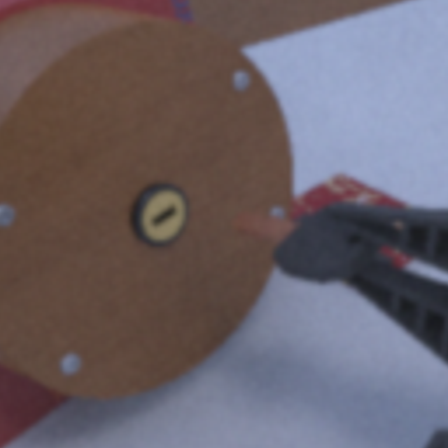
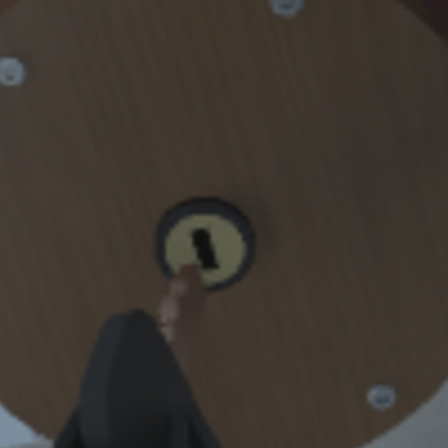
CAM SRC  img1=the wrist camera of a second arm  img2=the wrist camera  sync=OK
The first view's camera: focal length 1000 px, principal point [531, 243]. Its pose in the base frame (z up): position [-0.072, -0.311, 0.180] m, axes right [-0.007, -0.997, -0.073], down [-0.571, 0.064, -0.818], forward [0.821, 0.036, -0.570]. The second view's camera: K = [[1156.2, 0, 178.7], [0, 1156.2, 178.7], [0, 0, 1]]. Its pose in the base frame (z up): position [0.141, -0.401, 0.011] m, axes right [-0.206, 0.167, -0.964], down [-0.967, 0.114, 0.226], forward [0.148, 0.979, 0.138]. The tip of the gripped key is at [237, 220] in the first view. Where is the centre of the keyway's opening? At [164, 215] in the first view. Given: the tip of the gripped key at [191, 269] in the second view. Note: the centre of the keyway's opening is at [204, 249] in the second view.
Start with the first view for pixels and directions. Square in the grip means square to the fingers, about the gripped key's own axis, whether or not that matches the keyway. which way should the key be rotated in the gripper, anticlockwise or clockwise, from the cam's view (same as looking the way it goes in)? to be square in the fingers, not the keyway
clockwise
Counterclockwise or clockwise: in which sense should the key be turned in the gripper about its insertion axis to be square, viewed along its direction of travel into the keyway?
Clockwise
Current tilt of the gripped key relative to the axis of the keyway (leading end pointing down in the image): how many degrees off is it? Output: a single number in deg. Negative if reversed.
4
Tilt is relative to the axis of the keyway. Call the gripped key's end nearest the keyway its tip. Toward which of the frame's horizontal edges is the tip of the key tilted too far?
Toward the bottom edge
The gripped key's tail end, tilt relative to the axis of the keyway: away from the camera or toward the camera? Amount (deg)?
toward, 8 degrees
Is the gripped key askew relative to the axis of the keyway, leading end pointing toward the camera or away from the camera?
away
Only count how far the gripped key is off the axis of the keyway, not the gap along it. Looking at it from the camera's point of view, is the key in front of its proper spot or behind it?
behind
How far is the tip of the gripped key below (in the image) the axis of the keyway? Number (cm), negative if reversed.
-0.52
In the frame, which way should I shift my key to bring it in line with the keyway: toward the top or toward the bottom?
bottom
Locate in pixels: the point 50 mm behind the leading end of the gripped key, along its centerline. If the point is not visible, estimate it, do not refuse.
[370, 248]
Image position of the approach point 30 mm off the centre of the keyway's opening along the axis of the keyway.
[243, 242]
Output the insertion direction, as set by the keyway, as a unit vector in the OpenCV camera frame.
[-0.85, -0.24, 0.46]
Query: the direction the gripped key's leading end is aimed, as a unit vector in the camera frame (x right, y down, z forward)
[-0.81, -0.15, 0.57]
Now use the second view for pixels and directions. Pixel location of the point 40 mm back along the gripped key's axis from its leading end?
[144, 443]
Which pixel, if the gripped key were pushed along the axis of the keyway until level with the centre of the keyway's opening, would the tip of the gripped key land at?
[194, 212]
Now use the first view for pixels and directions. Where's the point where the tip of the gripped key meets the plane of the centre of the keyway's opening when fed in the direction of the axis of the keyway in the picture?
[185, 203]
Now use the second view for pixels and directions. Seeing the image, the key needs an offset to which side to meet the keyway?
The right
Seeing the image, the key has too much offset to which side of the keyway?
The left
